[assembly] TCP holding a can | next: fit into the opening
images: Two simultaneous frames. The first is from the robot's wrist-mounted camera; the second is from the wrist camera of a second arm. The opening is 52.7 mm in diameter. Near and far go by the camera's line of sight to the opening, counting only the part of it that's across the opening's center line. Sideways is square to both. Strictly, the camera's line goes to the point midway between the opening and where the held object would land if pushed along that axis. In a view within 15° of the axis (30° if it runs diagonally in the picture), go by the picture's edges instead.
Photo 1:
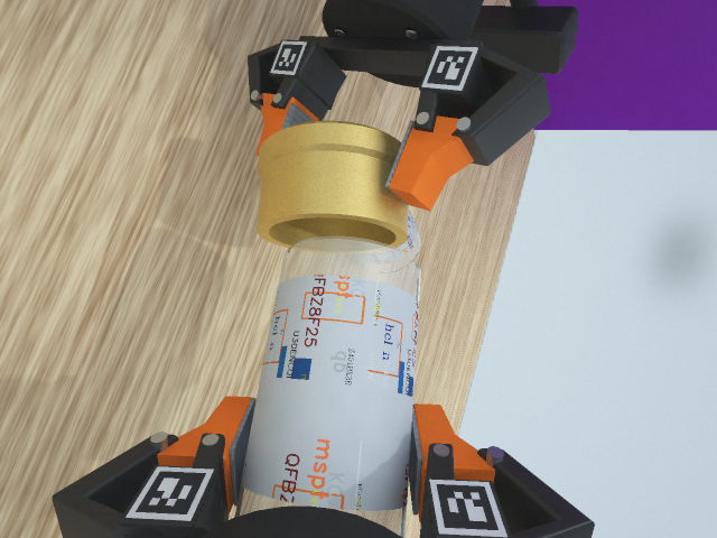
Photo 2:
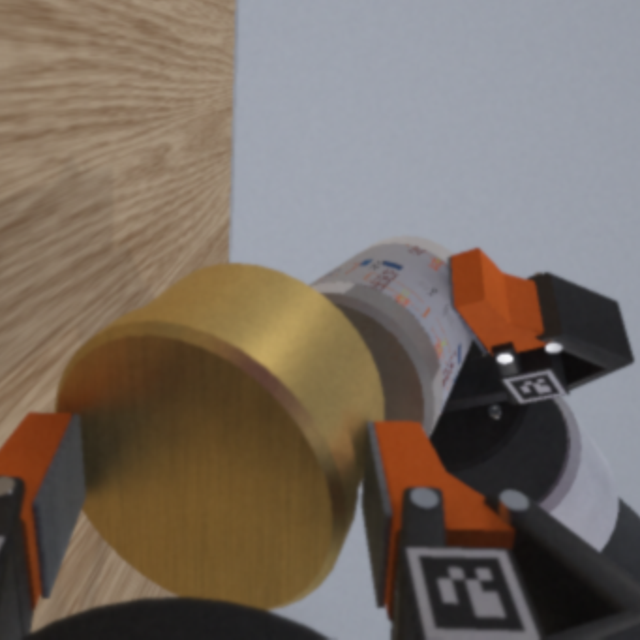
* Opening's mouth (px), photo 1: (332, 237)
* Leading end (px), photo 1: (352, 263)
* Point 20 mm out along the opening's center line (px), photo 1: (330, 284)
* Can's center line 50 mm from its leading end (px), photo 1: (335, 401)
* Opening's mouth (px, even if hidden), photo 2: (256, 384)
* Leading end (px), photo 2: (329, 395)
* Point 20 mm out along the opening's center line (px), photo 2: (287, 344)
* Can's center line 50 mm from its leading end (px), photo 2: (379, 337)
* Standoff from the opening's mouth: 0.0135 m
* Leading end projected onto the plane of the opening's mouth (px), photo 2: (310, 426)
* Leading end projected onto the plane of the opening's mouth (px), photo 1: (353, 228)

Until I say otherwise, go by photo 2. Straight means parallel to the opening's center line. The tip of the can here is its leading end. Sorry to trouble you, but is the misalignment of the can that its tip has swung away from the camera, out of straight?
No

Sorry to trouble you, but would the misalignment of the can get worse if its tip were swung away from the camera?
No
